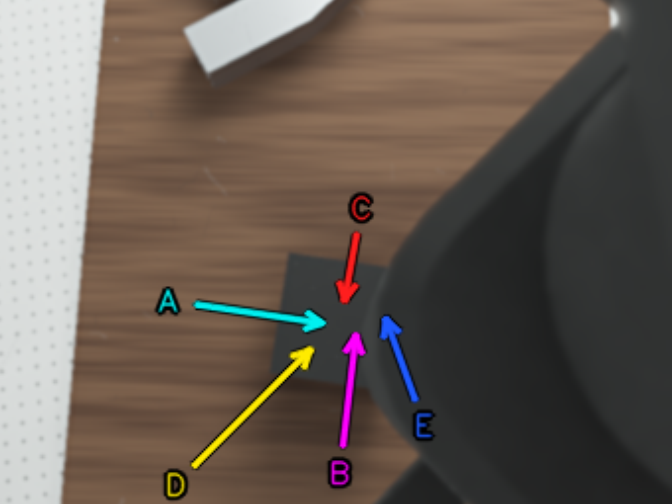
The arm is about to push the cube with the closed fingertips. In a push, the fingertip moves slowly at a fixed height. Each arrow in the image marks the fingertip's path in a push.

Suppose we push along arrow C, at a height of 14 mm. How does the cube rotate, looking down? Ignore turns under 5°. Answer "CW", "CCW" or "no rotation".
no rotation
